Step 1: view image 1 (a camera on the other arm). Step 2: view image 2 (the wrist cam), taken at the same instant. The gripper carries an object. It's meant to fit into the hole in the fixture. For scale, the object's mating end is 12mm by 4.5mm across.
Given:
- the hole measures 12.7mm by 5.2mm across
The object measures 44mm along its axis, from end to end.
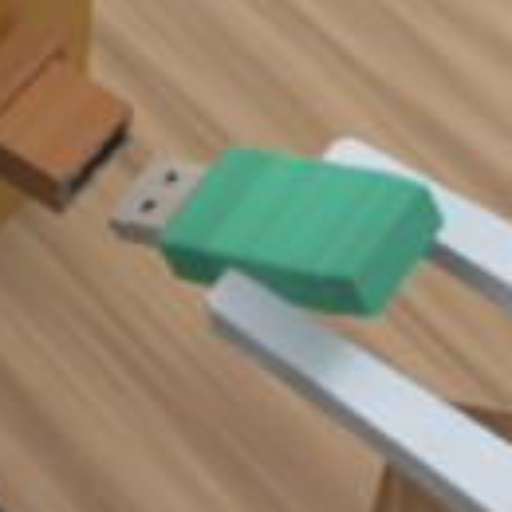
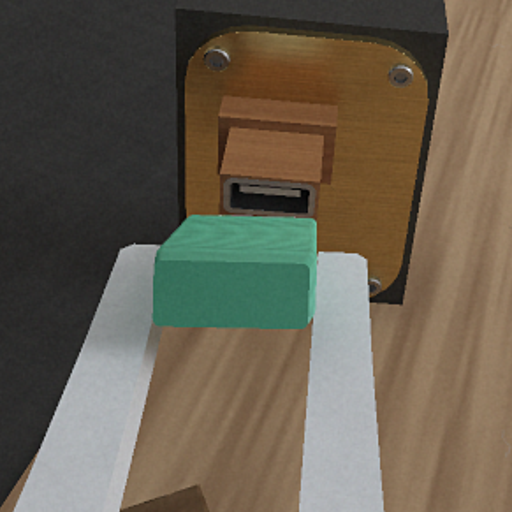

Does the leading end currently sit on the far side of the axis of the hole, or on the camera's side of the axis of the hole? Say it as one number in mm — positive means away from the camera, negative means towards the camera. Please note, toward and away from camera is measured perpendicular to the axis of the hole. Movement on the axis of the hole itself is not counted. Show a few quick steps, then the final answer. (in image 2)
Image 2: leading end at [256, 230], hole at [269, 198]
Image 1: leading end at [135, 197], hole at [96, 161]
Let g be the gap along the axis, d the offset away from image 2's camera, and s the offset to the right in image 2
s ≈ -1.2 mm
In image 2 it looks 5.1 mm out along the axis: 0.63 g + 0.78 d = 5.1
In image 1 it looks 7.1 mm out along the axis: 0.95 g + 0.26 d + 0.17 s = 7.1
Solving: g = 7.6 mm, d = 0.4 mm
=> 0.4

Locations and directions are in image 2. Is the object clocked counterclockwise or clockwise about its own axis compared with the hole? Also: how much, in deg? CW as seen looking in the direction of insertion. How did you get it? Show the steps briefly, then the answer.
Across its leading end, its midline runs from [217, 229] to [295, 231]
Matched to the hole, that would run from [217, 227] to [295, 233]
So it's rolled about 3° counterclockwise
=> counterclockwise, 3°

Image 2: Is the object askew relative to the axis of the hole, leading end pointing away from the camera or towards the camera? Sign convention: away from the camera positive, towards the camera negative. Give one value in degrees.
32

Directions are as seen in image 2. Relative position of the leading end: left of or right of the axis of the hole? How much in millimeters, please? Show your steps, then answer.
Leading end at [256, 230], hole at [269, 198]
Gap along the axis ≈ 7.5 mm
Pushed straight in, it lands at [261, 199]
Its miss has a component of 7.7 px left
Scale that way ≈ 6.26 px/mm
Offset = 7.7 / 6.26 = 1.2 mm
=> left, 1.2 mm
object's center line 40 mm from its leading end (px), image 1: [371, 245]
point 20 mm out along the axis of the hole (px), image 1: [217, 237]
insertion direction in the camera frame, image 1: [-0.77, -0.52, 0.37]
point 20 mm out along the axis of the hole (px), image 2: [256, 285]
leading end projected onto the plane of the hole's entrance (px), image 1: [90, 168]
